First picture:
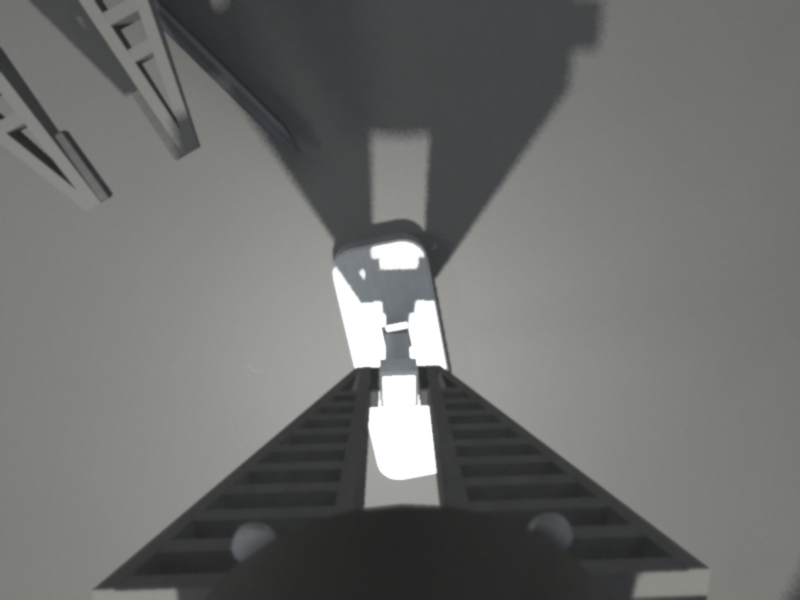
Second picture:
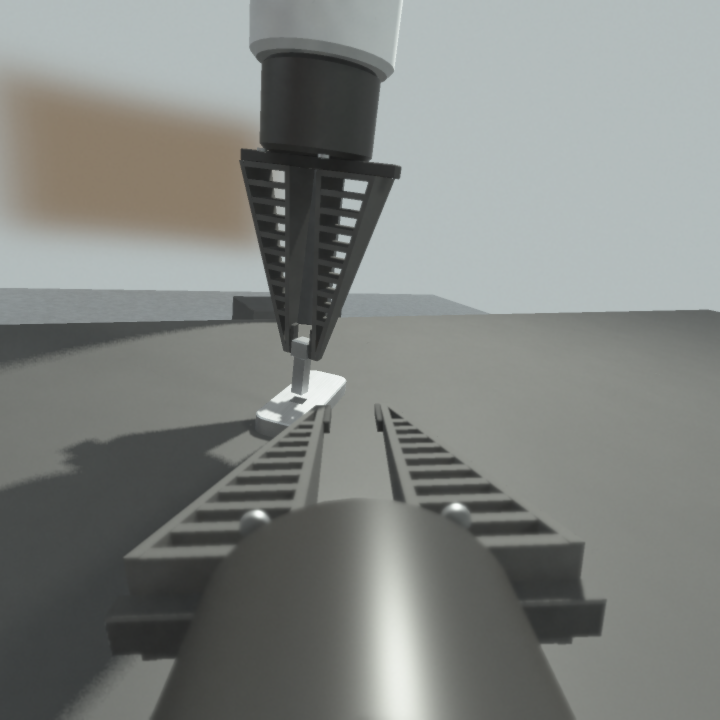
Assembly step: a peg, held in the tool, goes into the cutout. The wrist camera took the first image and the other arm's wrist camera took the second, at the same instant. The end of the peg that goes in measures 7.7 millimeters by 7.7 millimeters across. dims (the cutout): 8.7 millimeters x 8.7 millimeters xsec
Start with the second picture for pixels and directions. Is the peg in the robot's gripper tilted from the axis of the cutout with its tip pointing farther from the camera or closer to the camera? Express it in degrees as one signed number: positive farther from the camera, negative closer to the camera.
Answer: 0
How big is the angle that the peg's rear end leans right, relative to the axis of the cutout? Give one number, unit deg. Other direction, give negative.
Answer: 0
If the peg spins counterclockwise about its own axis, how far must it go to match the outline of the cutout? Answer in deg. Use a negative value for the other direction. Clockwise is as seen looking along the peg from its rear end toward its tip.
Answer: 10
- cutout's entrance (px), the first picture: (396, 336)
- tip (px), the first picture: (396, 343)
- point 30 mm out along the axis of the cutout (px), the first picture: (398, 374)
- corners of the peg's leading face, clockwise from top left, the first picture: (384, 333), (408, 332), (408, 354), (385, 355)
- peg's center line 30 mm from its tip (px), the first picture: (398, 383)
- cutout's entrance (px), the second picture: (298, 399)
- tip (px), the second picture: (299, 392)
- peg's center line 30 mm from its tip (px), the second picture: (303, 346)
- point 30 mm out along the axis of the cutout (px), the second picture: (302, 355)
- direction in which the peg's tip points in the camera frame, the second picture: [-0.13, 0.94, 0.32]
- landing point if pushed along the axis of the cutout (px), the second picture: (298, 399)
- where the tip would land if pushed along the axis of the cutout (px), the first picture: (396, 338)
